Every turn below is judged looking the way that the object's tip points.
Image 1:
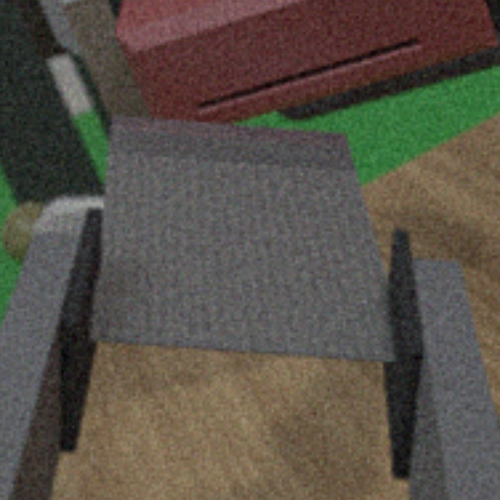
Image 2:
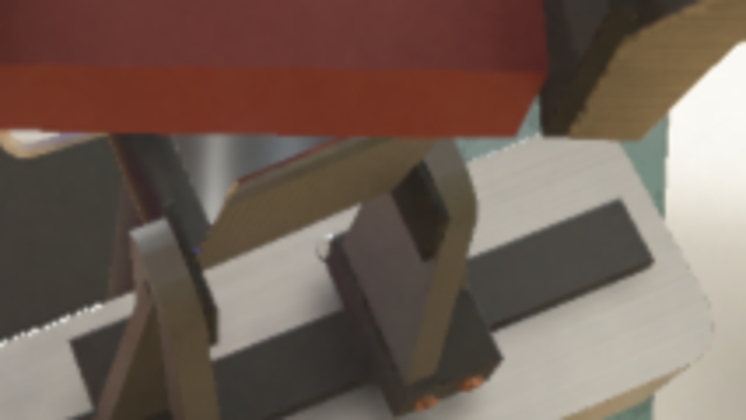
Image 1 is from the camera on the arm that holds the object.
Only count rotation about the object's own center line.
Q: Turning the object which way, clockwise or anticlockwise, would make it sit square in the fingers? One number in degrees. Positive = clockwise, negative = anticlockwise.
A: -3
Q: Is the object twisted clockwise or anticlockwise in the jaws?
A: clockwise
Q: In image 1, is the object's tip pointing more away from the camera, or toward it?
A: away
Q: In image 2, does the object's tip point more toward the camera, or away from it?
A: toward
